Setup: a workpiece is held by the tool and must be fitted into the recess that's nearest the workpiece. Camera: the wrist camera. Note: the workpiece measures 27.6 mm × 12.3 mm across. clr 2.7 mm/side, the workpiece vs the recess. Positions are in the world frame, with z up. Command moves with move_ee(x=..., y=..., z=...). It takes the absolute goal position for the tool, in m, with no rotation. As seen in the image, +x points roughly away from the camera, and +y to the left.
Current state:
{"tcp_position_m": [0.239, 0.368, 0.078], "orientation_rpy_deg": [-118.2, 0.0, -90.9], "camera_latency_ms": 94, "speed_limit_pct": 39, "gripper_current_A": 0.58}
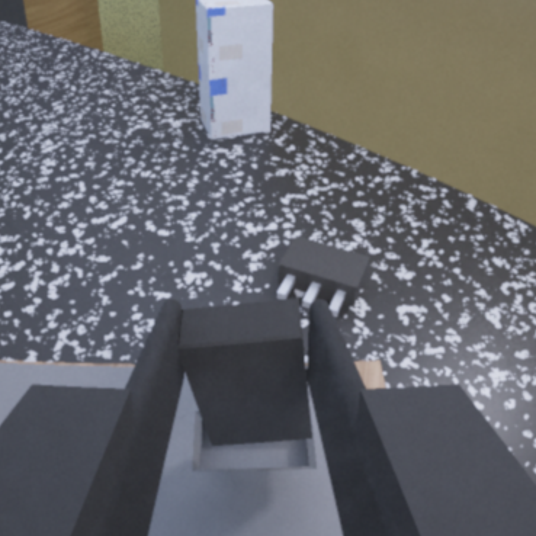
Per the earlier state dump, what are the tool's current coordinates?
[0.239, 0.368, 0.078]
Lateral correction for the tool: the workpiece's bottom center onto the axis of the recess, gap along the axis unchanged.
move_ee(x=0.243, y=0.370, z=0.078)
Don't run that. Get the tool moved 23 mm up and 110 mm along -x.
move_ee(x=0.129, y=0.368, z=0.101)
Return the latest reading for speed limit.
39%
